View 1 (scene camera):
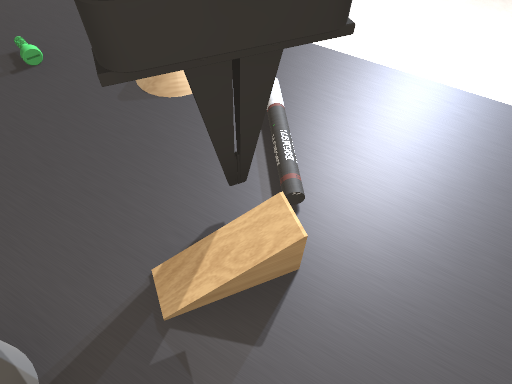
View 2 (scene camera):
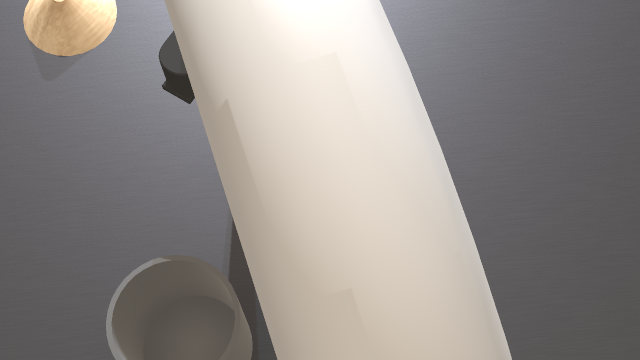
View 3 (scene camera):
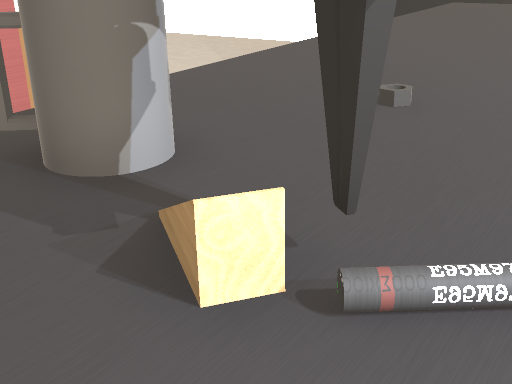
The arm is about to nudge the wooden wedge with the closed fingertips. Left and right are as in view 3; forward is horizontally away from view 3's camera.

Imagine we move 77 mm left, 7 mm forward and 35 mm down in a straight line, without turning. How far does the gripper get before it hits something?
About 37 mm
